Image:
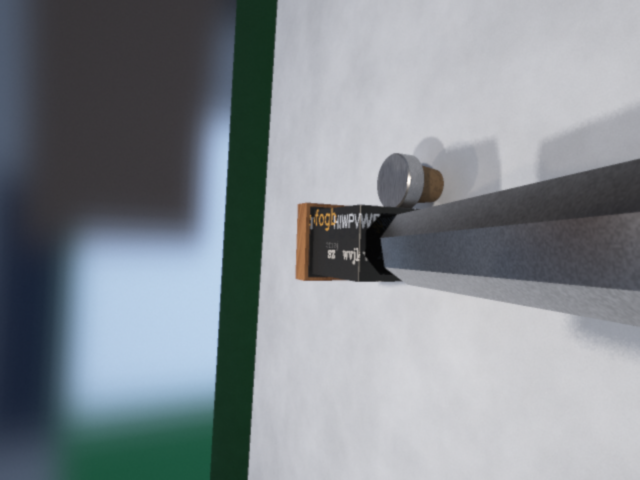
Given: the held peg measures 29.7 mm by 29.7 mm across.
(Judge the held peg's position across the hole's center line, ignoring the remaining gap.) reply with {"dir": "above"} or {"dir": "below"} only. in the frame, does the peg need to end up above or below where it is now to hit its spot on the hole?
{"dir": "above"}
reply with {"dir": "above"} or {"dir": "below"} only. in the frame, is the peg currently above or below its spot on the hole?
{"dir": "below"}
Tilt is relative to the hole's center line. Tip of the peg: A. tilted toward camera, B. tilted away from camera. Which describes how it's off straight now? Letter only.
B
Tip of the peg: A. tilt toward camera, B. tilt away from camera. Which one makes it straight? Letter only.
A
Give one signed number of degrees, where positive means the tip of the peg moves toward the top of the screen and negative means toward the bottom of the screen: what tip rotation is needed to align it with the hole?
2
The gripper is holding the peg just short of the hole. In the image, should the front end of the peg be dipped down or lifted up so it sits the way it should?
up
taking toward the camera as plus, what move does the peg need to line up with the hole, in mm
-7.3 mm
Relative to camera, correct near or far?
Far
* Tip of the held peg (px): (415, 247)
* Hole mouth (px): (391, 244)
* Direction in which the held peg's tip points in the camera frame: [-0.21, 0.04, 0.98]
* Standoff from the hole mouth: 28.3 mm
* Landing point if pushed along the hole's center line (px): (379, 246)
